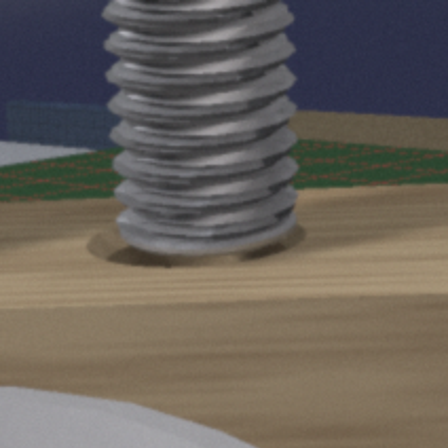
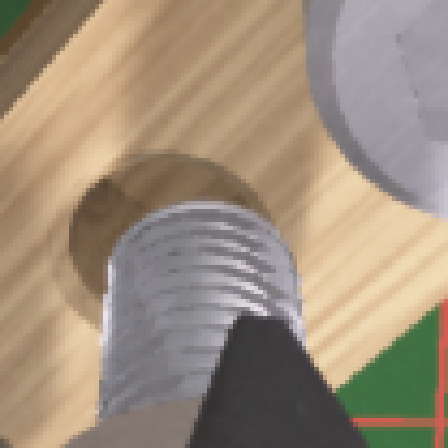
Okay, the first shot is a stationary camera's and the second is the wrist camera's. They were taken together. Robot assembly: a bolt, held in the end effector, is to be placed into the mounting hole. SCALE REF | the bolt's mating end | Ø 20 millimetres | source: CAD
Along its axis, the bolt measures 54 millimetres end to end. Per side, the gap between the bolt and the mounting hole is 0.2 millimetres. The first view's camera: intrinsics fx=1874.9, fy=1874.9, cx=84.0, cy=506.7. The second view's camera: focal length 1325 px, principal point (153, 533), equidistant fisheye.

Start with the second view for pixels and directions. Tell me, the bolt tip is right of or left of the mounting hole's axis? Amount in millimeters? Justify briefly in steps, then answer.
Tip at (203, 275), mounting hole at (163, 254)
Gap along the axis ≈ 1.8 mm
Pushed straight in, it lands at (204, 266)
Its miss has a component of 42.3 px right
Scale that way ≈ 9.59 px/mm
Offset = 42.3 / 9.59 = 4.4 mm
Answer: Right, 4.4 mm
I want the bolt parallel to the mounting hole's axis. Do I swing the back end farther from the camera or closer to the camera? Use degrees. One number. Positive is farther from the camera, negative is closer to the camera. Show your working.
Tip at (203, 275)
20 mm back along its center line: (205, 394)
If it were straight, that would be at (193, 388)
The difference has a component of 5.2 px farther from the camera
At about 8.69 px/mm, that's 5.2 / 8.69 = 0.6 mm
Its back end leans asin(0.6 / 20) = 2° that way, so its tip points closer to the camera
Answer: -2
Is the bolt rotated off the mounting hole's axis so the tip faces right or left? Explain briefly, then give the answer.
Tip at (203, 275)
20 mm back along its center line: (205, 394)
If it were straight, that would be at (193, 388)
The difference has a component of 12.0 px right
At about 10.93 px/mm, that's 12.0 / 10.93 = 1.1 mm
Its back end leans asin(1.1 / 20) = 3° that way, so its tip points left
Answer: Left
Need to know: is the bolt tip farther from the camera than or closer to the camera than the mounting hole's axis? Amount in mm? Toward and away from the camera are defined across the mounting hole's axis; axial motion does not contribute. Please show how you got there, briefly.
The second view: tip at (203, 275), mounting hole at (163, 254)
The first view: tip at (208, 230), mounting hole at (195, 238)
Let g be the gap along the axis, d the offset away from the second view's camera, and s the offset to the right in the second view
s ≈ 4.4 mm
In the second view it looks 1.6 mm out along the axis: 0.51 g + 0.86 d - 0.03 s = 1.6
In the first view it looks 0.8 mm out along the axis: 0.97 g - 0.12 d - 0.21 s = 0.8
Solving: g = 1.9 mm, d = 0.9 mm
Answer: Farther, 0.9 mm
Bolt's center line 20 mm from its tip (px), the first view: (199, 45)
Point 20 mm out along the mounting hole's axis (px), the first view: (186, 56)
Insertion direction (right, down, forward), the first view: [0.07, 0.93, 0.37]
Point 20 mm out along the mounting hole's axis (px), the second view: (148, 363)
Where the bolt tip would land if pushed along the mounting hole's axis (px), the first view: (208, 247)
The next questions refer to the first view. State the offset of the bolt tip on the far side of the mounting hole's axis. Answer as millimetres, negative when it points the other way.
-4.3
